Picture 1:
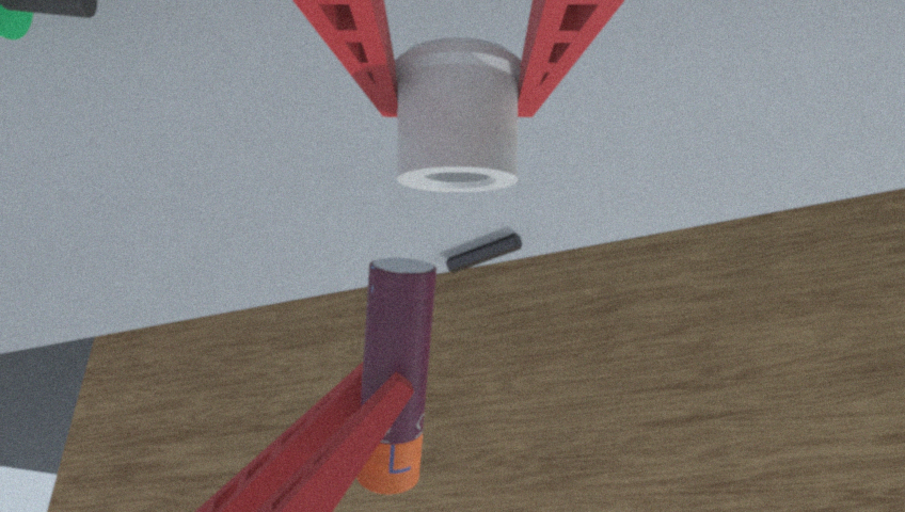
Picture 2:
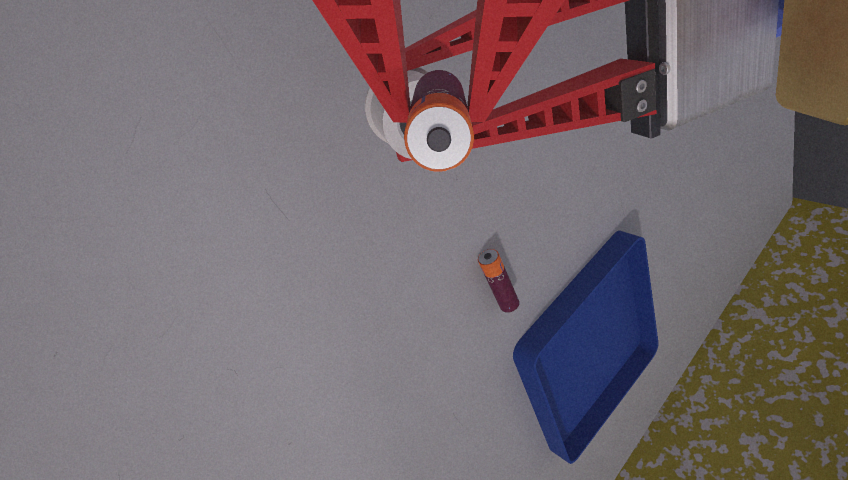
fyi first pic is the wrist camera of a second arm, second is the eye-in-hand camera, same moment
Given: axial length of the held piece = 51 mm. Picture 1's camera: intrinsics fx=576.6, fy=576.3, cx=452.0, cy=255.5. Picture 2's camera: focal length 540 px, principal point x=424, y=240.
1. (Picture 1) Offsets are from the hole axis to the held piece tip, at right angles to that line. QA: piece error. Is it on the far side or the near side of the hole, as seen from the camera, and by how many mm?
Near side, 2 mm
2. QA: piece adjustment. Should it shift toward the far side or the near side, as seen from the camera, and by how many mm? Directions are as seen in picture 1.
Far side, 2 mm
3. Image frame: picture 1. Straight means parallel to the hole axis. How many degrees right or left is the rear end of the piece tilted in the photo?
4° left.
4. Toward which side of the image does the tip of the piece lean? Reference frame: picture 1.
Right
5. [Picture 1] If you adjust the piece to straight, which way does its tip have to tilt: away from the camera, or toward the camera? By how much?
Away from the camera, 17 degrees
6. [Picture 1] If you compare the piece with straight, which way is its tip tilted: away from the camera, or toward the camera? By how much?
Toward the camera, 17 degrees
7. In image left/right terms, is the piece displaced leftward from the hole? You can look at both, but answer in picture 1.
Yes
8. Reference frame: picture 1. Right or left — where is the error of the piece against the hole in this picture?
Left
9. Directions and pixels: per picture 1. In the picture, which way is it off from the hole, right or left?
left
